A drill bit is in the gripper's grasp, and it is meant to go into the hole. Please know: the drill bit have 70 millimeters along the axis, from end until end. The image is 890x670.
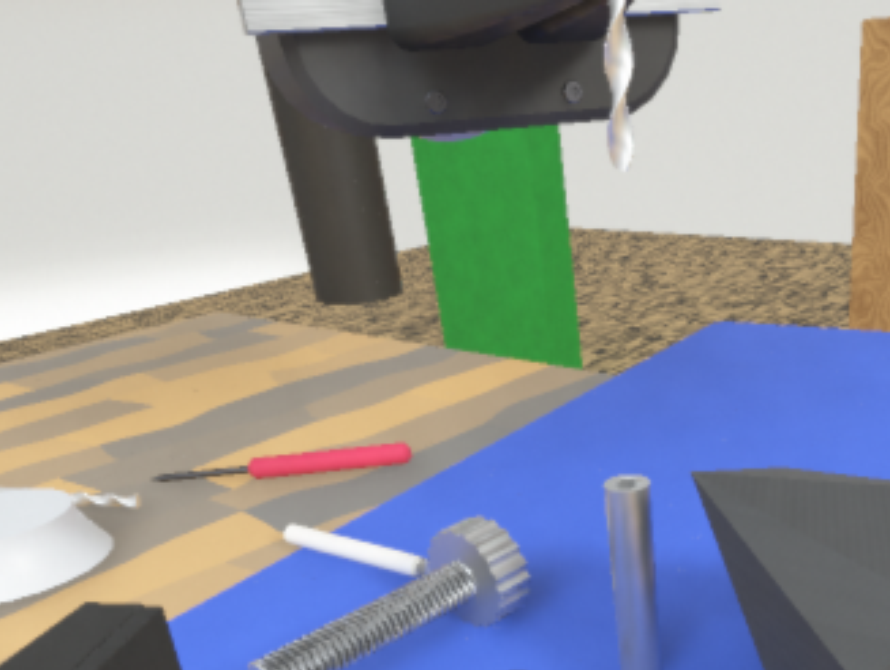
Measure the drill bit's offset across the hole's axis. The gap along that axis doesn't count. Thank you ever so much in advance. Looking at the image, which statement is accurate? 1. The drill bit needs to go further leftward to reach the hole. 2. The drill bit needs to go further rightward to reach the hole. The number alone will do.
1

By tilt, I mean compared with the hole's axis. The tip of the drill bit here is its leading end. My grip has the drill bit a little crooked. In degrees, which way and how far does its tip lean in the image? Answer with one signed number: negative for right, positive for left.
3°

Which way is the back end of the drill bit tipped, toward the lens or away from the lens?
Toward the lens
